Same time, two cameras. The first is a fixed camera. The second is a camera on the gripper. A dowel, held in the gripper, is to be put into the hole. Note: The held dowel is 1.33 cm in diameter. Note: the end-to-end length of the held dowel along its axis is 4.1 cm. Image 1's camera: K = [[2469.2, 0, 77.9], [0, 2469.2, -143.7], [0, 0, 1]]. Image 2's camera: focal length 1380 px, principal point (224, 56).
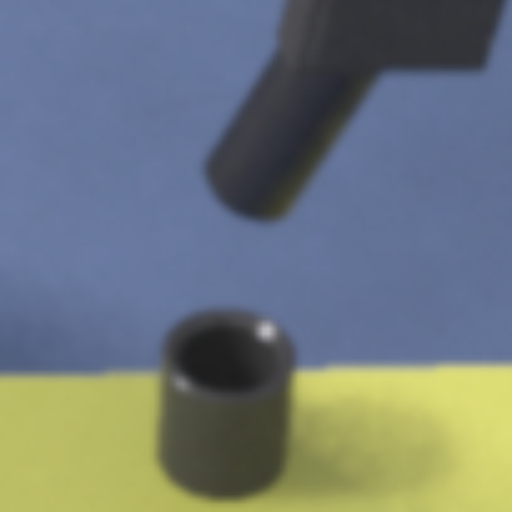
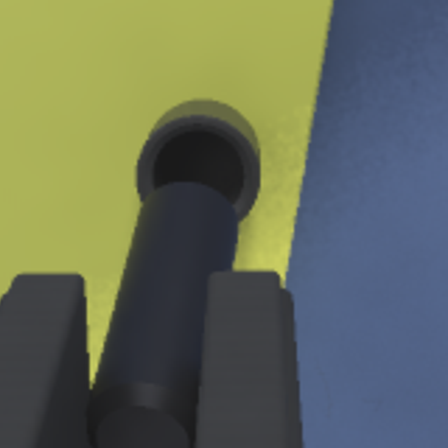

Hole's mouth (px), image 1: (229, 352)
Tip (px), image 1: (241, 195)
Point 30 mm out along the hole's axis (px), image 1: (242, 184)
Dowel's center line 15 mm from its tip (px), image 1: (294, 114)
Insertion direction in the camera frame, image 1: [-0.03, 0.85, 0.52]
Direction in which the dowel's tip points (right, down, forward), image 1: [-0.43, 0.77, 0.47]
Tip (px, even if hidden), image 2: (190, 216)
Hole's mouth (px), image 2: (197, 177)
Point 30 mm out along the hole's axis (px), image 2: (188, 219)
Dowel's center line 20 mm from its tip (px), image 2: (169, 314)
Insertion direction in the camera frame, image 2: [0.02, -0.09, 1.00]
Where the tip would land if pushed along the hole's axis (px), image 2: (198, 178)
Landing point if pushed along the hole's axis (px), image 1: (229, 351)
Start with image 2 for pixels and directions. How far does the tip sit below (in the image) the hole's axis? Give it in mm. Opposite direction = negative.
+0.1
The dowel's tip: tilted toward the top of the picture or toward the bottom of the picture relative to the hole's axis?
Up
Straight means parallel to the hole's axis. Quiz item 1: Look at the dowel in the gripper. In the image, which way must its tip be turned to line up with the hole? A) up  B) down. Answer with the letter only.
B
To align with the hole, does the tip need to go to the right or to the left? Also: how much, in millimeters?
Left, 0.1 mm
